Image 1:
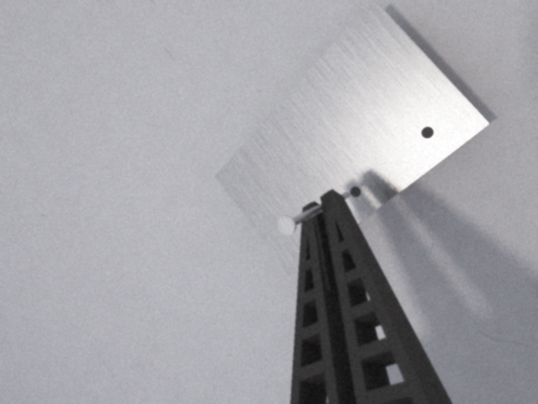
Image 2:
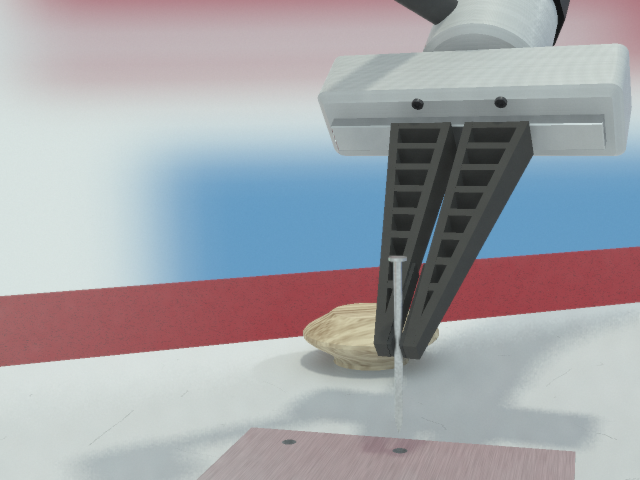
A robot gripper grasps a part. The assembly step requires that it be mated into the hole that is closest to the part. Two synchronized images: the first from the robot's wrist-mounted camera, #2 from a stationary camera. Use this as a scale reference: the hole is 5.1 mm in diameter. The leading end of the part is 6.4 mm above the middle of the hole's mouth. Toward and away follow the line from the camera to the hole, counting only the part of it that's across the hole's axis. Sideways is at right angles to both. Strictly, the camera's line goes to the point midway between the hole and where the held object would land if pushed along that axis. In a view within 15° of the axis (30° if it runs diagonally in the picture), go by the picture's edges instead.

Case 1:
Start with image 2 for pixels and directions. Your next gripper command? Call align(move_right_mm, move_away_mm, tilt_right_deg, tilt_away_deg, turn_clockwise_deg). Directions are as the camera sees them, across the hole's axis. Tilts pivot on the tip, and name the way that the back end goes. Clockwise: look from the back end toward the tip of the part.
align(0.3, 0.5, 0, 0, 0)
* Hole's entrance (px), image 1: [355, 191]
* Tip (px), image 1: [350, 193]
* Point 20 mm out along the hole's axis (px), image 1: [339, 199]
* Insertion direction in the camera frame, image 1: [0.50, -0.19, 0.84]
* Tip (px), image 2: [399, 433]
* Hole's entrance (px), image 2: [400, 450]
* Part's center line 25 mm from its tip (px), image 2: [398, 361]
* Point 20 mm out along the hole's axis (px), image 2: [399, 393]
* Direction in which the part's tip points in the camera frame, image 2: [0.02, 0.99, 0.13]
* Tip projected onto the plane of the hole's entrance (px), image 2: [399, 451]
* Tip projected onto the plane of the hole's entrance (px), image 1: [355, 190]
